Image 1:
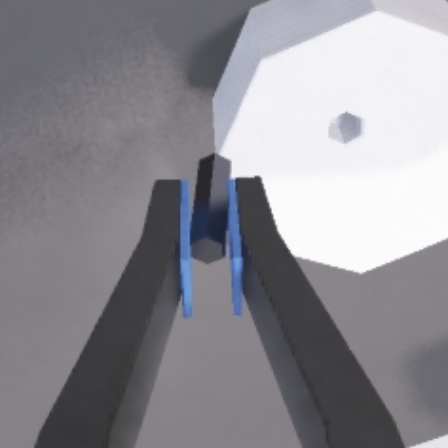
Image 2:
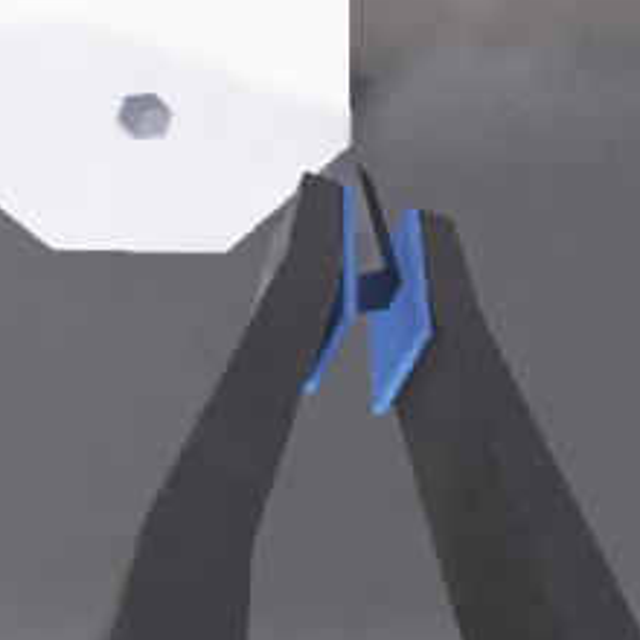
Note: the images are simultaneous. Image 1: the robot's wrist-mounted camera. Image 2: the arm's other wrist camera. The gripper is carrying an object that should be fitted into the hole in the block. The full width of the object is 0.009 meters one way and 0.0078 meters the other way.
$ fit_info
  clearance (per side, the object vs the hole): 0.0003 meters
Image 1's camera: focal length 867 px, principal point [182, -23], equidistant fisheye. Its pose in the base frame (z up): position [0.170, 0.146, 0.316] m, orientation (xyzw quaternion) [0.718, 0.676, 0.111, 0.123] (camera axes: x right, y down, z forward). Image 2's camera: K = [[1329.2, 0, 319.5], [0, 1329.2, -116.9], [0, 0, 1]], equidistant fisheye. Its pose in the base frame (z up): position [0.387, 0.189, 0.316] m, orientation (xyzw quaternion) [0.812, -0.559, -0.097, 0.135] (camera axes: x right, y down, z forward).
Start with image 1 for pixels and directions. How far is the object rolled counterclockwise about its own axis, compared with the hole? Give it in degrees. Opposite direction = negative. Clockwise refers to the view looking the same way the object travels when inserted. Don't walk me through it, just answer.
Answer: 0
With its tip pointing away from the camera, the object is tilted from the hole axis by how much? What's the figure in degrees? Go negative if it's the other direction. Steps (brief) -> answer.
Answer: If it were straight, the object would be seen about 32° from end-on
It's seen about 37° from end-on
Its rear end leans 37 - 32 = 5° away from the camera, so its tip points towards the camera
Final answer: -5
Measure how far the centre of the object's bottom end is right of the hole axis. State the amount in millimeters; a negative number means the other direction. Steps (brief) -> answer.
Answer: Tip at [215, 166], hole at [345, 129]
Gap along the axis ≈ 6.6 mm
Pushed straight in, it lands at [214, 152]
Its miss has a component of 133.2 px left
Scale that way ≈ 4.0 px/mm
Offset = 133.2 / 4.0 = 33.3 mm
Final answer: -33.3
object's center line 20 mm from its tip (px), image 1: [210, 218]
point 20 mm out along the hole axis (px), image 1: [359, 171]
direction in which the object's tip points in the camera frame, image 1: [0.09, -0.41, 0.91]
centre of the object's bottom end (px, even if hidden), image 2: [344, 183]
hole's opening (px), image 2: [145, 118]
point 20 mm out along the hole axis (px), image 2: [128, 183]
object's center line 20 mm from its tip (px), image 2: [361, 249]
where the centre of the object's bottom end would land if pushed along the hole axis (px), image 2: [344, 162]
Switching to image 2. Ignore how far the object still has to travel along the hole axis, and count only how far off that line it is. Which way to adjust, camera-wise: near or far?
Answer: Near.
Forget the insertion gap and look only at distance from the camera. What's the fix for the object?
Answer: Move it toward the camera.
